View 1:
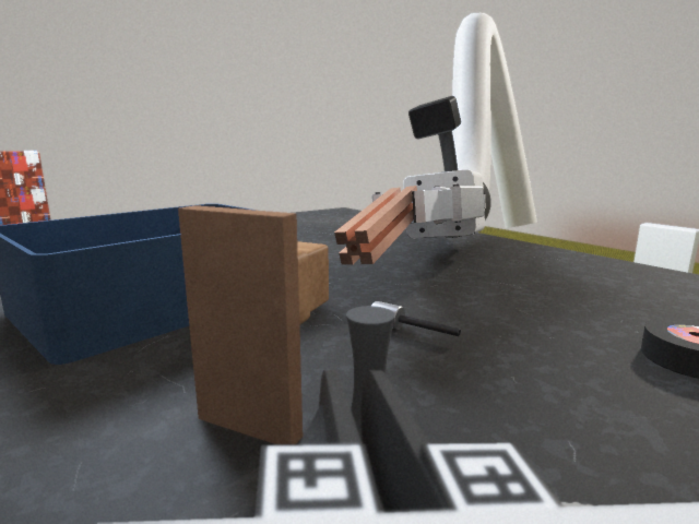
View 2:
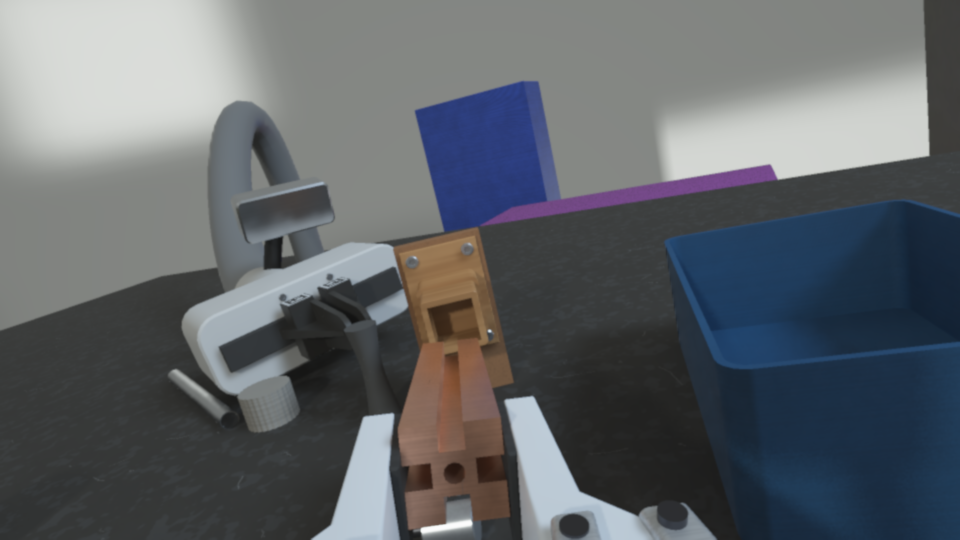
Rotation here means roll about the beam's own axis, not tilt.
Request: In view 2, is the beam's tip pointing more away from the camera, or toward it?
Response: Away
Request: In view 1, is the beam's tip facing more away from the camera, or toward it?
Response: Toward
